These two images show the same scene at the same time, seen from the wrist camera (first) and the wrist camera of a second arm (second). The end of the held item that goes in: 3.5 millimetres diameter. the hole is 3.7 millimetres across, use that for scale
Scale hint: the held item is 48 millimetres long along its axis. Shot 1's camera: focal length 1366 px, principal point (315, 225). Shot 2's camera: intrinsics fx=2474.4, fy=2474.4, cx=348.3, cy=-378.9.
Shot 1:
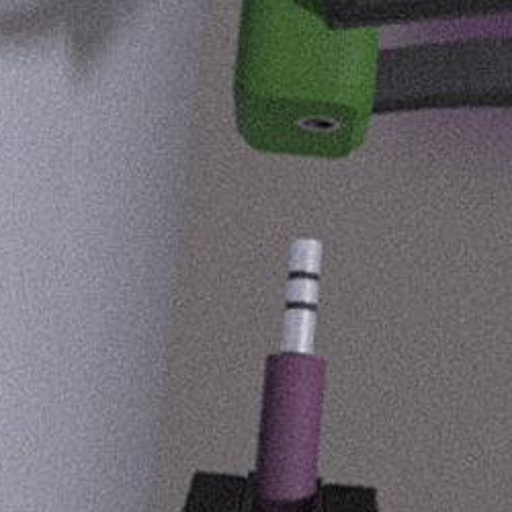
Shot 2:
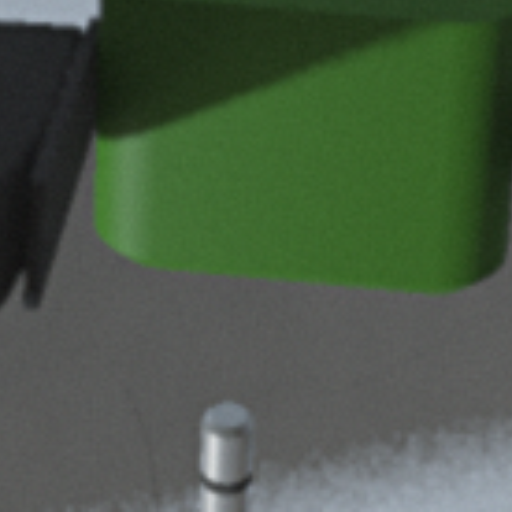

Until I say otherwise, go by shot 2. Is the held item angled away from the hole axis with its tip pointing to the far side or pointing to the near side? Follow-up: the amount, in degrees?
0°
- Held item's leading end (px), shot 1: (307, 238)
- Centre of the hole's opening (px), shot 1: (318, 123)
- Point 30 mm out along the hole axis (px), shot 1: (295, 374)
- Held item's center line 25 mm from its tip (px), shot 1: (287, 456)
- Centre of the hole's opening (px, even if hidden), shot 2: (256, 237)
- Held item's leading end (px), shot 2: (228, 414)
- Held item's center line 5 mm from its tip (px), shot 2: (226, 475)
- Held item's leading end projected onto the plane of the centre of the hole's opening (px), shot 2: (236, 234)
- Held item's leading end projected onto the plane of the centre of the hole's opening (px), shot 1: (318, 120)
